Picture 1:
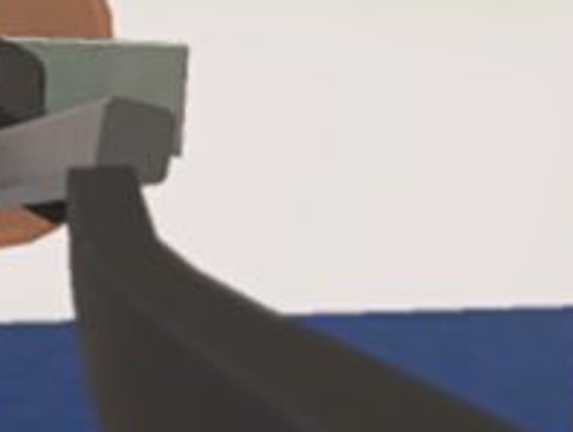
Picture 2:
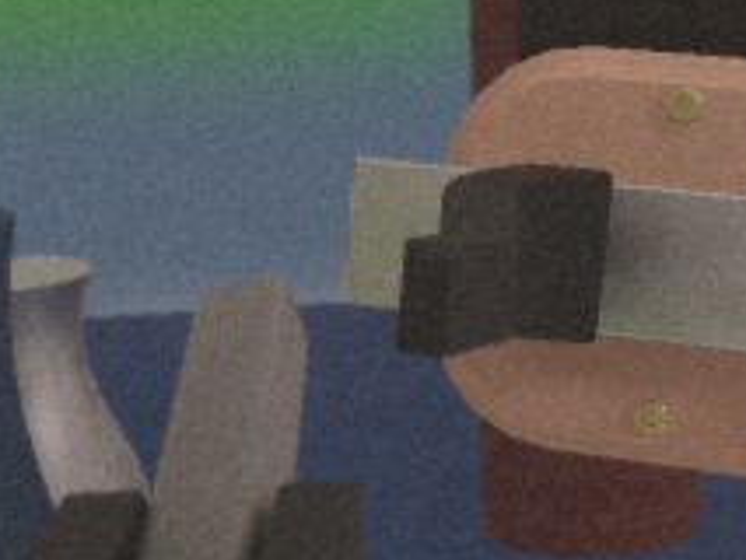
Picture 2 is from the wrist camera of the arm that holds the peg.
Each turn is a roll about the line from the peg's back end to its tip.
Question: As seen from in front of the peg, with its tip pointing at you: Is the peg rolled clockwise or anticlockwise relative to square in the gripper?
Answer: Clockwise

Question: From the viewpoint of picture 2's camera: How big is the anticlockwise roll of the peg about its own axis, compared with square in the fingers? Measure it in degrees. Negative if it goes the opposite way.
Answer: 12

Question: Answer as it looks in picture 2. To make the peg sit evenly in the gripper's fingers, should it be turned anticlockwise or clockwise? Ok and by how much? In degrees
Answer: 12 degrees clockwise
